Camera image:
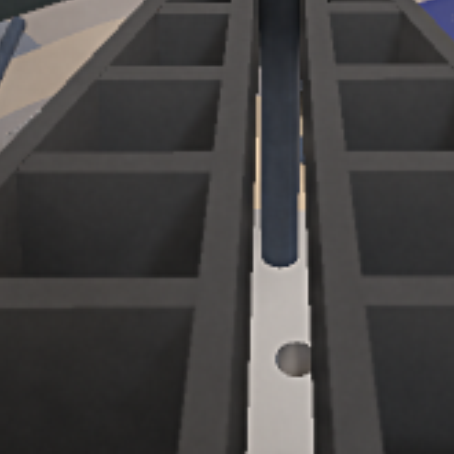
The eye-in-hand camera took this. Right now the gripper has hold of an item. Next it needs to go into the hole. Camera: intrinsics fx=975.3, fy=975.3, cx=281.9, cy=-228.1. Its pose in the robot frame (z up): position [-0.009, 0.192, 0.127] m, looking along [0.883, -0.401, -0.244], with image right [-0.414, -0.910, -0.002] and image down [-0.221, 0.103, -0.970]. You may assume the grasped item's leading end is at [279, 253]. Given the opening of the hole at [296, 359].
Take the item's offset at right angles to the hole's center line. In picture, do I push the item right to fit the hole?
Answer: Yes
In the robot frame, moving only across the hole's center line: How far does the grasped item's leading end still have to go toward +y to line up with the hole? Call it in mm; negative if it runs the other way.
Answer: -2.9
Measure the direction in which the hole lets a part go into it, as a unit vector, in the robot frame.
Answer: [0.00, 0.00, -1.00]
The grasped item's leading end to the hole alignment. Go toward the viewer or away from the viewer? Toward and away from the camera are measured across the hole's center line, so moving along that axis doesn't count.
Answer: Away
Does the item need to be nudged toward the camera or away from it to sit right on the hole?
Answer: Away from it
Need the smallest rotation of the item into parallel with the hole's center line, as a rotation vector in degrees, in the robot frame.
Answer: [0, 0, 0]
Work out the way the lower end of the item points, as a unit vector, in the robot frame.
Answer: [0.00, 0.00, -1.00]
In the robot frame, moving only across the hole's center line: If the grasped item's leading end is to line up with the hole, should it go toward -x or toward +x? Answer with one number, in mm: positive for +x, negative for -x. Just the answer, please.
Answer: 1.4
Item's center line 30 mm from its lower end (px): [279, 27]
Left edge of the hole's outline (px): [275, 358]
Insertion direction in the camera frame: [0.00, 0.97, 0.24]
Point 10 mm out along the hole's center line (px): [296, 293]
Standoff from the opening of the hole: 17.9 mm
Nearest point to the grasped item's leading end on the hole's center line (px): [296, 239]
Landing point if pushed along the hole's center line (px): [280, 375]
